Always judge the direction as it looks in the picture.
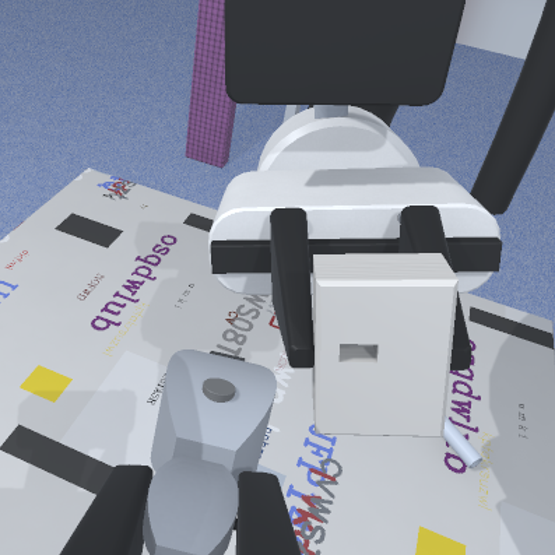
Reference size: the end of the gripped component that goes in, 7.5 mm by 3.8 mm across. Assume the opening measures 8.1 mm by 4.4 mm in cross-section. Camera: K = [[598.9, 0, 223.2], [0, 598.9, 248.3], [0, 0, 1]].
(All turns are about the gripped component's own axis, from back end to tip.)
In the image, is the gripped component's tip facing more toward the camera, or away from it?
away
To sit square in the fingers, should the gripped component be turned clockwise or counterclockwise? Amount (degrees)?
counterclockwise, 9 degrees
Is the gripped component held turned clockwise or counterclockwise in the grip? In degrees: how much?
clockwise, 9 degrees
